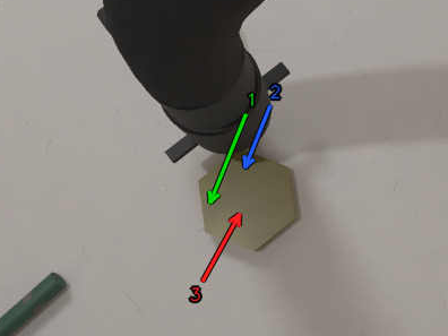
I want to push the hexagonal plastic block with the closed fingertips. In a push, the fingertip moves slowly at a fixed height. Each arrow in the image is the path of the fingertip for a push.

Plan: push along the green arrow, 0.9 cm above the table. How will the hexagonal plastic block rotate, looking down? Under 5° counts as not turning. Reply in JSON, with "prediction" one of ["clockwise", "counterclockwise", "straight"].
{"prediction": "counterclockwise"}
